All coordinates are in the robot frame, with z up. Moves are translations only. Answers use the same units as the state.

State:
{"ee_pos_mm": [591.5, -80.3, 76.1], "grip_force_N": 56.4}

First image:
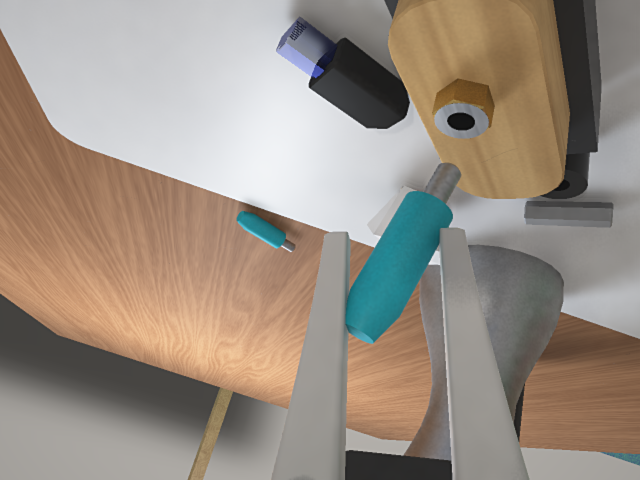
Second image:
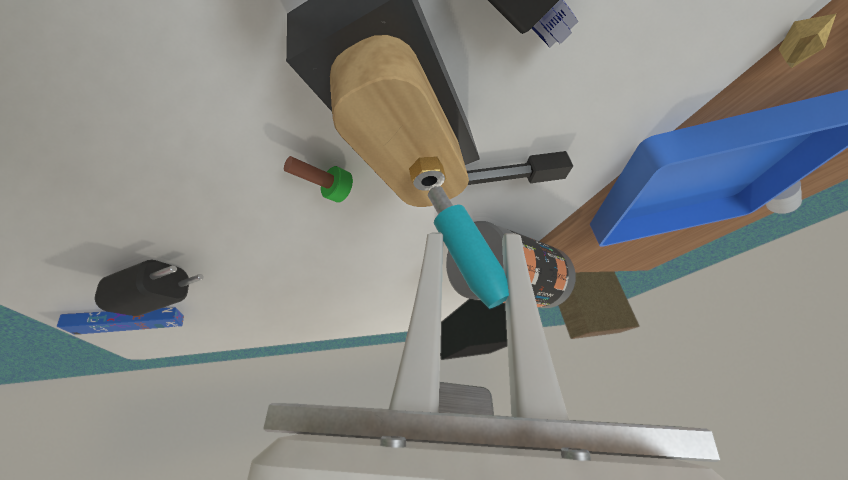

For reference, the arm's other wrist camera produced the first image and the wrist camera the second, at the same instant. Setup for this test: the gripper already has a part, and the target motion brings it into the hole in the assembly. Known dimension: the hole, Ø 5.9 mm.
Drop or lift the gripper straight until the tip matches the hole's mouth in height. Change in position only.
[0.0, 0.0, -8.3]
